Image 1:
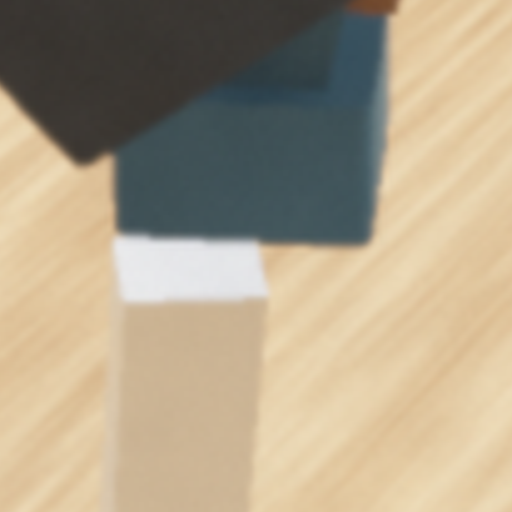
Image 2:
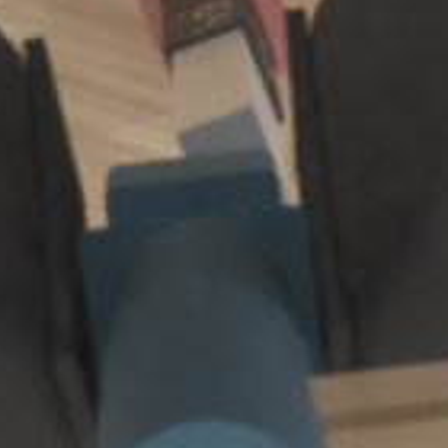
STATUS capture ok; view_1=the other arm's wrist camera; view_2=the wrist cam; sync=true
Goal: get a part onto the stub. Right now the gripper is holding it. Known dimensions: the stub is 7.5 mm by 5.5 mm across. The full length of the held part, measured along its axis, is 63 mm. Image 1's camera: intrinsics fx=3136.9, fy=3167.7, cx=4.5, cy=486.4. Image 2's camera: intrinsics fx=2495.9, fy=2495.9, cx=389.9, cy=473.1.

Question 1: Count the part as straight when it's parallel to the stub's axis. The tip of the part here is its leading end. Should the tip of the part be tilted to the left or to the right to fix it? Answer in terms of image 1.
The tip should be tilted to the left.

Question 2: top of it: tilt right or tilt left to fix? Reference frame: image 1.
right

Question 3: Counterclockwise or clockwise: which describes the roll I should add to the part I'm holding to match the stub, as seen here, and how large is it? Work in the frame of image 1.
Counterclockwise, 14°.

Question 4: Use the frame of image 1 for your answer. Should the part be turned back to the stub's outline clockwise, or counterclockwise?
counterclockwise

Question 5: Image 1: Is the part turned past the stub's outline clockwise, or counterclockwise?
clockwise

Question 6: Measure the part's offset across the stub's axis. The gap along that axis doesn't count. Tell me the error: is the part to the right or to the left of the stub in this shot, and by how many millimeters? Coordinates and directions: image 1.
To the right, 3 millimeters

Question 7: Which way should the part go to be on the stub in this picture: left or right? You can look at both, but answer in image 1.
left

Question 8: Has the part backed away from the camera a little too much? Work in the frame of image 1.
No

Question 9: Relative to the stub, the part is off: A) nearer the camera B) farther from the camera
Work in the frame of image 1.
A

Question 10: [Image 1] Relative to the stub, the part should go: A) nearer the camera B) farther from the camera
B
